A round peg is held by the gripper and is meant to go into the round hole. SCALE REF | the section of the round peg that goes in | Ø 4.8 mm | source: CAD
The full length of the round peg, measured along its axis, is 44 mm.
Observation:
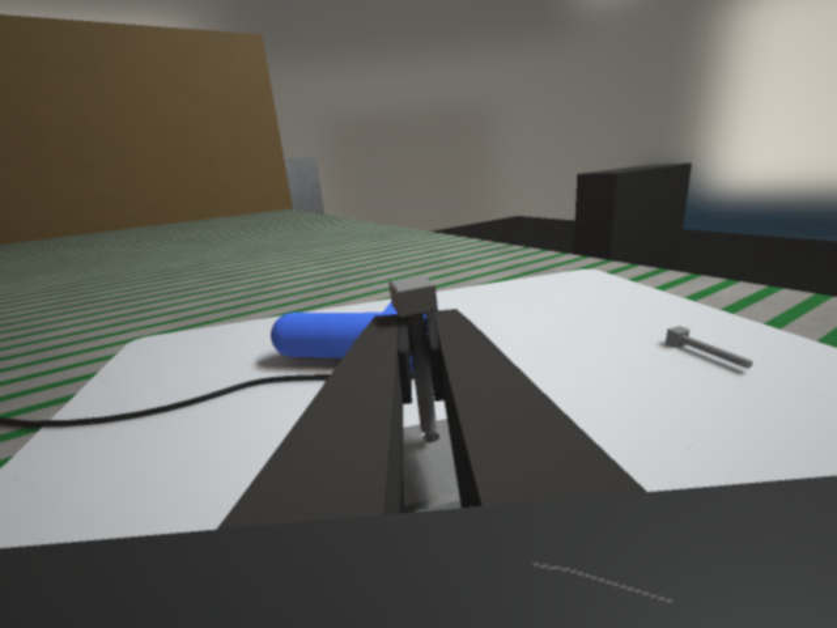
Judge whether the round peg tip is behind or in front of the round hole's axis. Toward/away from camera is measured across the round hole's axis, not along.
in front

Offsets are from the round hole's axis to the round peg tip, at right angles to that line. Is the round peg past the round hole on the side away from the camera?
No

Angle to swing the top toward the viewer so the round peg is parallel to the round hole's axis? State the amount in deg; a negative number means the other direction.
0

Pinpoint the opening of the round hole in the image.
(430, 436)

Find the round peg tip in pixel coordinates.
(429, 429)

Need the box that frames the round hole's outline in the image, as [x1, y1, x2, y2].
[421, 431, 438, 442]

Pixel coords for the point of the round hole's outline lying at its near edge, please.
(430, 442)

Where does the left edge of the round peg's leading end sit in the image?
(422, 430)

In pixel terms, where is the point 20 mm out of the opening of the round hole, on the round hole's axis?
(425, 377)

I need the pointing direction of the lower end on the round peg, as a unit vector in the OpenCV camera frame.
[0.11, 0.93, 0.34]

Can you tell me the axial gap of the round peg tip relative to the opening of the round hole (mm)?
4.9

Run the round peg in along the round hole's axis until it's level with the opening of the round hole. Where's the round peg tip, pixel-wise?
(430, 443)

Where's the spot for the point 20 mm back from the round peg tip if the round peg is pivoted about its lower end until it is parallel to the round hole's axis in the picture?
(423, 367)
